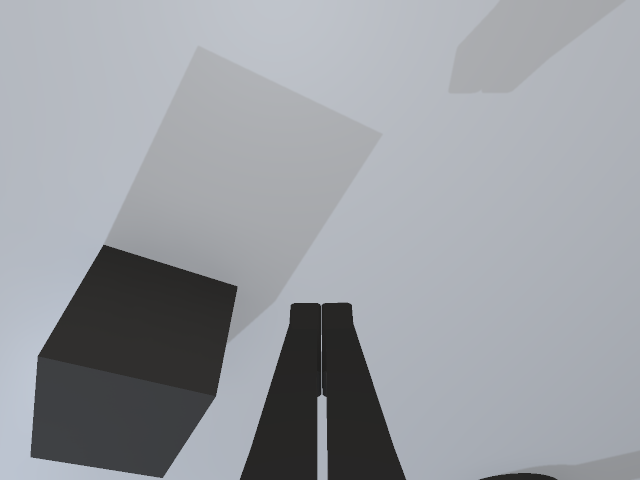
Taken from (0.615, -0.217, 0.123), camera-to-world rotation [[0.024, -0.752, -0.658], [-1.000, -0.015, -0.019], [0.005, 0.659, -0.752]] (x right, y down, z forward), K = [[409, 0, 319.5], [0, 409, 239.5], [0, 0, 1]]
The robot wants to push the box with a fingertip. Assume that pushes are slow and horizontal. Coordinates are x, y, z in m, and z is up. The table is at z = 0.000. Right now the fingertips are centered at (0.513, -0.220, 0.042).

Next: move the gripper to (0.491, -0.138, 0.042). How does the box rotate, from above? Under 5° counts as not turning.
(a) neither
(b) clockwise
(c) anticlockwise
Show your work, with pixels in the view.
The push goes from (321, 315) to (79, 352).
In the view, it goes mostly left.
The center of mass is at (135, 370). Projected to the push's height, it's at (122, 406).
The push's line passes above the center of mass.
Pushing left, above the center of mass, turns it counterclockwise.
Answer: c
